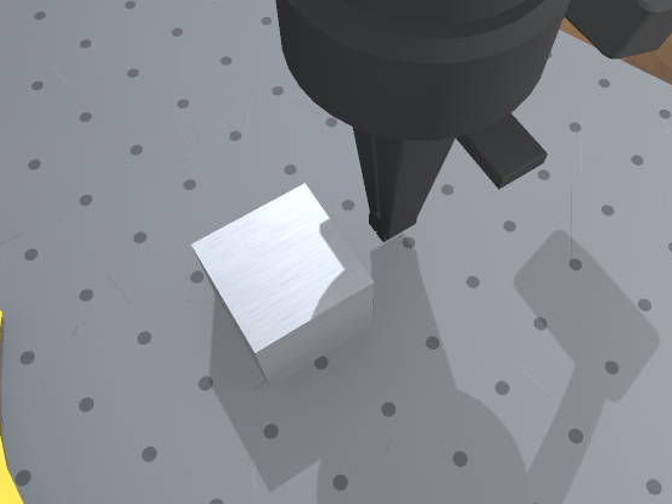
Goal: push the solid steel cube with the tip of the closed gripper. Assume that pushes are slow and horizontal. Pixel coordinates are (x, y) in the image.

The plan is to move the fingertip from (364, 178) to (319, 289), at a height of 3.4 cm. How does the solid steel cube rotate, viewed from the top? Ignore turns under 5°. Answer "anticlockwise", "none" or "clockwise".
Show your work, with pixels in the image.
In the image, it goes mostly down.
The center of mass is at (287, 287). Projected to the push's height, it's at (285, 280).
The push's line passes right of the center of mass.
Pushing down, right of the center of mass, turns it clockwise.
Answer: clockwise
